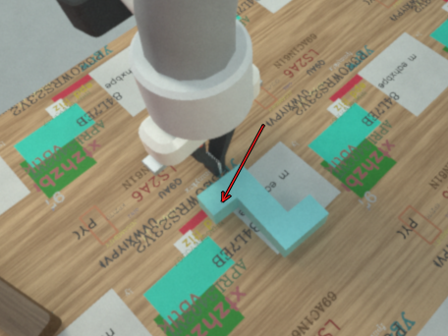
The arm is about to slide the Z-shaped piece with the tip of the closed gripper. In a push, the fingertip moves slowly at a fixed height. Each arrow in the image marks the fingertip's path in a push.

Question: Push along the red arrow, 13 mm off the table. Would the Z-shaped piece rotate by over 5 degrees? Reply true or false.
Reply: true
